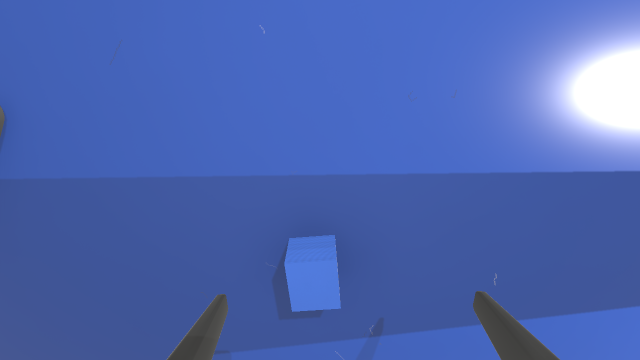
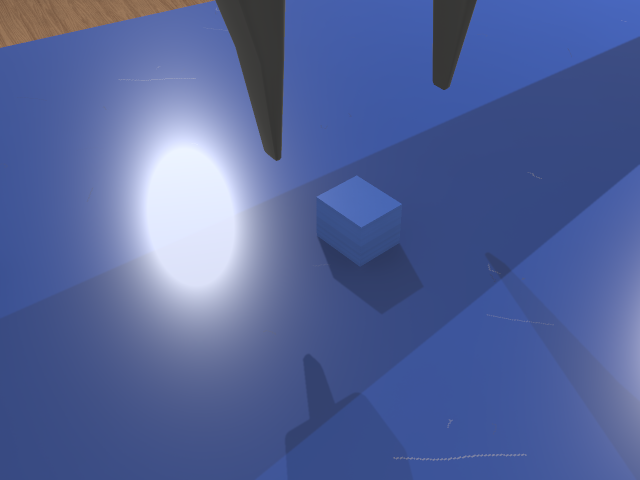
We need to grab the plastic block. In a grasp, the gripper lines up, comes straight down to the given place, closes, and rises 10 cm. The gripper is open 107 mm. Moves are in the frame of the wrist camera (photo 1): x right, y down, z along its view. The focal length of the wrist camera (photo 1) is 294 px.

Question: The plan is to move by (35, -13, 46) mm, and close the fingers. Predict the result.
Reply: A finger hits the plastic block on the way in.
